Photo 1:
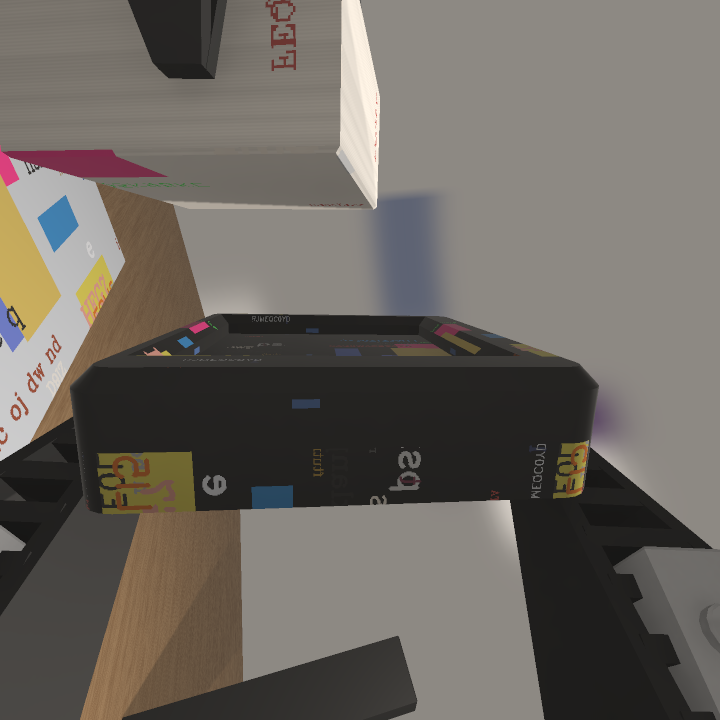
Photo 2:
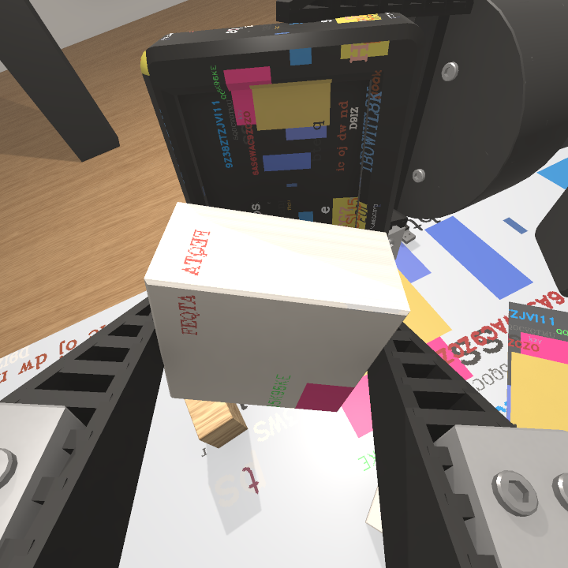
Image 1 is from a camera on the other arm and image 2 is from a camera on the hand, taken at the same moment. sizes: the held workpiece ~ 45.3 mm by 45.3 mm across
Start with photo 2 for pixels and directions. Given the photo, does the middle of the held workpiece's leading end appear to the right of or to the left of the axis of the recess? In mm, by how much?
Left, 0.4 mm

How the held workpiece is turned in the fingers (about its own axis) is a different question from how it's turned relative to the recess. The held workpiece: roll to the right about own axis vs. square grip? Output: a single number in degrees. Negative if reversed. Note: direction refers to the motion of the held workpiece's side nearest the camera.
5

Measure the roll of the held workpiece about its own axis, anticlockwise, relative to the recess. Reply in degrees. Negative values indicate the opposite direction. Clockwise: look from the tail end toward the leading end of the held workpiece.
-14

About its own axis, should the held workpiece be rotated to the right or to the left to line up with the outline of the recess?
Left

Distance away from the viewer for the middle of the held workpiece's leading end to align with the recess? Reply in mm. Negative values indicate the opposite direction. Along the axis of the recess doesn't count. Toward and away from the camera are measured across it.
-16.4

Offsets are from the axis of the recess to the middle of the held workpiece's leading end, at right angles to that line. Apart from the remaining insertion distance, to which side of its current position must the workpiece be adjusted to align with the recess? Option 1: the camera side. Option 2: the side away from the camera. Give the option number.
1

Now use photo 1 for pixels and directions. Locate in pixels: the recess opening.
(328, 329)

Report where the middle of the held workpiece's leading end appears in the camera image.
(238, 190)

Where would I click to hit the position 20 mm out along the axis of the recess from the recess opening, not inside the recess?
(329, 217)

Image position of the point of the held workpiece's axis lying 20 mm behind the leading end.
(233, 63)

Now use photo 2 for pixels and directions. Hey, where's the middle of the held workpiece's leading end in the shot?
(271, 285)

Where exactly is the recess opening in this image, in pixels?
(279, 182)

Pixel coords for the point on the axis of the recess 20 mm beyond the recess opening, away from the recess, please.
(276, 226)

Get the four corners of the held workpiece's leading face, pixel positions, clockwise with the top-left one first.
(181, 203), (381, 232), (330, 339), (191, 324)

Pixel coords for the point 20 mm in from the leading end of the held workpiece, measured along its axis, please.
(267, 351)

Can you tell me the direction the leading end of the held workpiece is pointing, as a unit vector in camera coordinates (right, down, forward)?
[0.02, -0.73, 0.68]

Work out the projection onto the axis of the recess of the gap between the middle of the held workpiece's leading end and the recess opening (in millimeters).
24.4 mm

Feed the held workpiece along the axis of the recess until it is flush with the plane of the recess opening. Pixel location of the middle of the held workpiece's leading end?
(275, 229)

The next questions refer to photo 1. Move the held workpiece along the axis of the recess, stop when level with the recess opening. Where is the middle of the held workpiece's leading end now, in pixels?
(243, 326)
